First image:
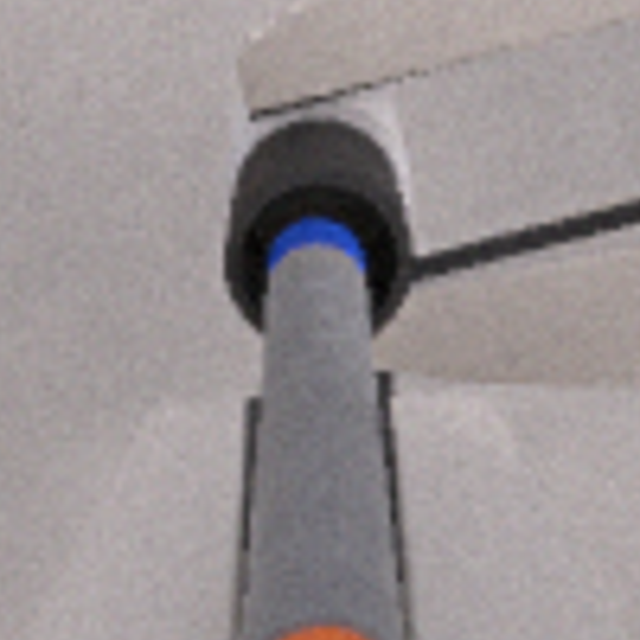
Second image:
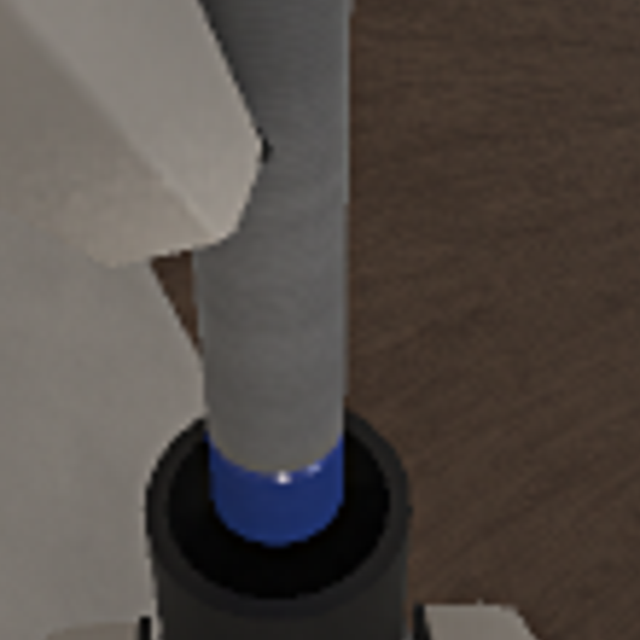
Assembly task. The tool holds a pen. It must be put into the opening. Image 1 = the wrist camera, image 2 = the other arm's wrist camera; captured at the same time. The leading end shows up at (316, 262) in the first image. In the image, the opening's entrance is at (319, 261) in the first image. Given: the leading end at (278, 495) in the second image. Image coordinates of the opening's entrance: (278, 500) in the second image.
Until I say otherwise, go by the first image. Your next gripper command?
It's lined up and straight, so guide it straight in.
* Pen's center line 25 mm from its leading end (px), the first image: (318, 358)
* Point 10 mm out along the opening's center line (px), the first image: (320, 295)
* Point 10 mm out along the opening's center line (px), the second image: (275, 410)
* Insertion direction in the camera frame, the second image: [-0.01, 0.73, 0.68]
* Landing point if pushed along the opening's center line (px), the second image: (278, 497)
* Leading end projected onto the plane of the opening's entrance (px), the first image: (316, 262)

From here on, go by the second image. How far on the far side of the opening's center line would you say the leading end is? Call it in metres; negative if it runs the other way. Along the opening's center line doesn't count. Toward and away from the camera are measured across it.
0.0003

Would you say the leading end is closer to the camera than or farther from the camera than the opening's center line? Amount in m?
0.0003 m farther
